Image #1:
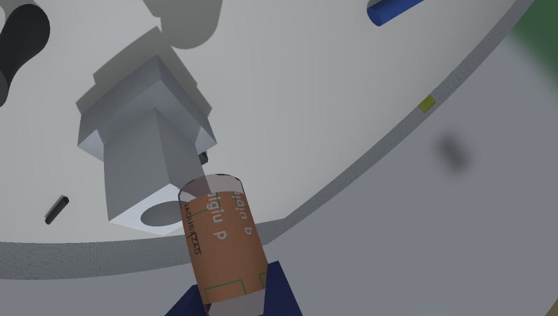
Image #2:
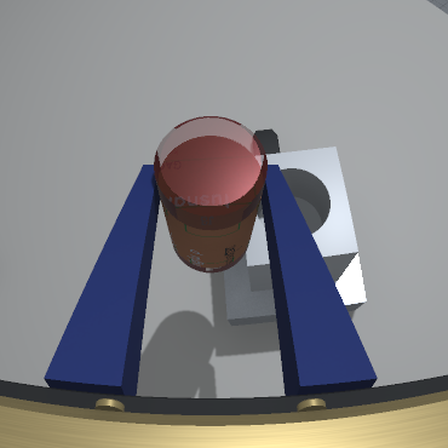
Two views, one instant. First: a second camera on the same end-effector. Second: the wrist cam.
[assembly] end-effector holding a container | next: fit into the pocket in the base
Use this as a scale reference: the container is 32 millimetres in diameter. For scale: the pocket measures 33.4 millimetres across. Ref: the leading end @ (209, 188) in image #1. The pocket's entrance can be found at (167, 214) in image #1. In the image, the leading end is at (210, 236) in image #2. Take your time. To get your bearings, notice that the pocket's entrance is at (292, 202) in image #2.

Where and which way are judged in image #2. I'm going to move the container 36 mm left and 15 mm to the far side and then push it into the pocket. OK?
No. That move goes the wrong way. Swing the container's back end 7° left, pivoting on its leading end. Move the container 36 mm right and 15 mm to the far side. Then guide it straight in.
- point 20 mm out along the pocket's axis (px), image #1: (176, 246)
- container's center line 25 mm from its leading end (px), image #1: (221, 237)
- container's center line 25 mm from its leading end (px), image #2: (210, 213)
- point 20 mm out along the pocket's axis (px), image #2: (295, 182)
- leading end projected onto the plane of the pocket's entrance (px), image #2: (212, 240)
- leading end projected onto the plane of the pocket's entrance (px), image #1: (206, 178)
